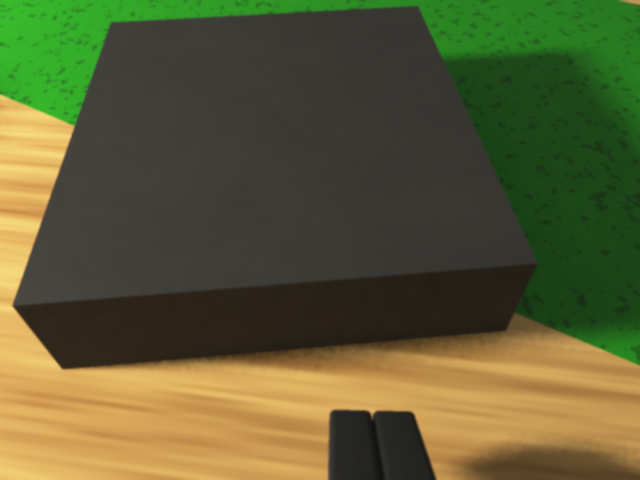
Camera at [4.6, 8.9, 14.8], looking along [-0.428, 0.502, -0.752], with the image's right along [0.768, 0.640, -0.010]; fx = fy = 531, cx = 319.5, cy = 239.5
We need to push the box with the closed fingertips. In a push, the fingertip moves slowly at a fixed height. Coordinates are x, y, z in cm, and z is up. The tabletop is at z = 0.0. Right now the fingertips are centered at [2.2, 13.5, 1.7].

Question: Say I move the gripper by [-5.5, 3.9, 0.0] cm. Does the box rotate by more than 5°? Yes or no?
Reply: No

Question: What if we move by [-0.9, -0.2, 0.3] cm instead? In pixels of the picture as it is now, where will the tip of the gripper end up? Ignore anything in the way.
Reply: [338, 409]
